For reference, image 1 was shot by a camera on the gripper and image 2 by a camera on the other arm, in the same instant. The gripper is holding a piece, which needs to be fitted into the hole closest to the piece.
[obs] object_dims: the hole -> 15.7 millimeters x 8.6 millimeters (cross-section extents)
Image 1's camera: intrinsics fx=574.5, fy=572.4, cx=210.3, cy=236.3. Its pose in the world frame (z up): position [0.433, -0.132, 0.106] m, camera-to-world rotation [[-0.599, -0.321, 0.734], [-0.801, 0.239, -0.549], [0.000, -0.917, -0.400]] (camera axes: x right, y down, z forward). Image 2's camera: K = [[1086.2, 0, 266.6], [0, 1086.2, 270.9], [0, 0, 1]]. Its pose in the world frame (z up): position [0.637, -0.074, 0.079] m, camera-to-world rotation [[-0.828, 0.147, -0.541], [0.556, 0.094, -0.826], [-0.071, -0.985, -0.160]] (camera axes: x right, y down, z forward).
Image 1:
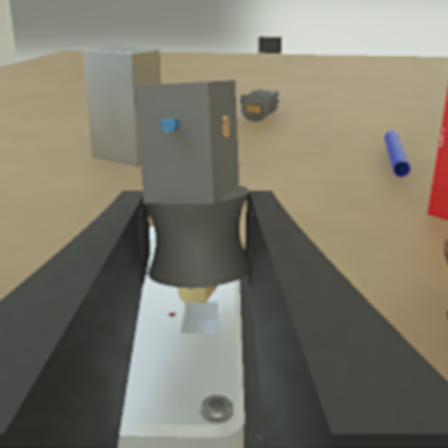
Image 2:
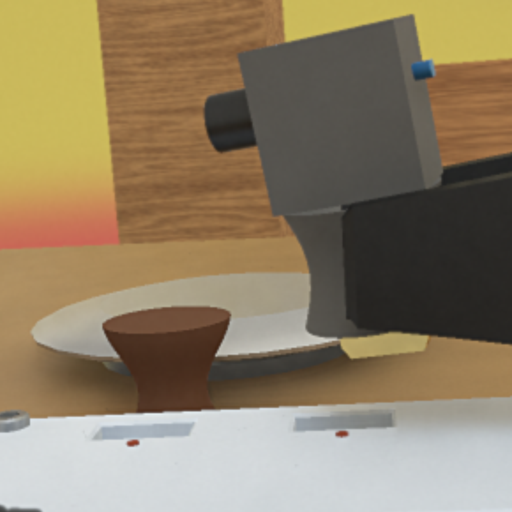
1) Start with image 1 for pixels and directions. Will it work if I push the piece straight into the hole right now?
No. Swing the piece's upper end 3° to the right and 8° nearer to the camera, pivoting on its leading end. Twist it 14° anticlockwise, as seen from its upper end. Shift the piece 8.2 mm further from the camera. Then guide it straight in.
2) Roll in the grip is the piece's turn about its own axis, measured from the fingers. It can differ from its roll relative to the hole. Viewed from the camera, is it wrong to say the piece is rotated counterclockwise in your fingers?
Yes
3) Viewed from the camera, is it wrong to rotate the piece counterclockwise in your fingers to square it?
No
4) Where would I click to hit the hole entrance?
(201, 315)
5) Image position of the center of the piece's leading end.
(201, 294)
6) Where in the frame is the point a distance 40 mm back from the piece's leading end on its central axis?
(190, 125)
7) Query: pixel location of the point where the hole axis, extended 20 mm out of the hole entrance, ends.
(200, 246)
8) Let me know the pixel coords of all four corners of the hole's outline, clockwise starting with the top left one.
(187, 300), (218, 300), (217, 332), (182, 331)
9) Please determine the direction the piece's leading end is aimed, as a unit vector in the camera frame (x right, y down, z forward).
[0.05, 0.96, 0.26]
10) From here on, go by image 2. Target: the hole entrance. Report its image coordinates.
(342, 420)
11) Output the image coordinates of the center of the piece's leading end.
(391, 348)
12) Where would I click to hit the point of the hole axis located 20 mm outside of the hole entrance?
(335, 296)
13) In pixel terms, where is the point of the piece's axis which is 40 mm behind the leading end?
(339, 96)
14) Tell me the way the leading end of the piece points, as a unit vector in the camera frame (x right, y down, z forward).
[0.21, 0.96, 0.20]
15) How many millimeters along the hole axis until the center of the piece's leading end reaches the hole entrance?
11.1 mm
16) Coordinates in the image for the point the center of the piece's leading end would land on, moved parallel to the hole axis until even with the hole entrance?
(394, 417)
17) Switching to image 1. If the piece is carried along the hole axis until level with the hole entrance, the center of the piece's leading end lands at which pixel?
(201, 333)
